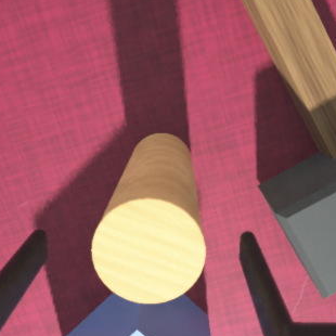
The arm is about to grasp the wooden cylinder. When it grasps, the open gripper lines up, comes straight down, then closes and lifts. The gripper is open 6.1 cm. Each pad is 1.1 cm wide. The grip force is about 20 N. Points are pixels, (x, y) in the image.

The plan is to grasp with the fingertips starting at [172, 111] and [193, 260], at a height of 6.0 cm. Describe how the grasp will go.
It's held firmly, and lifts cleanly.
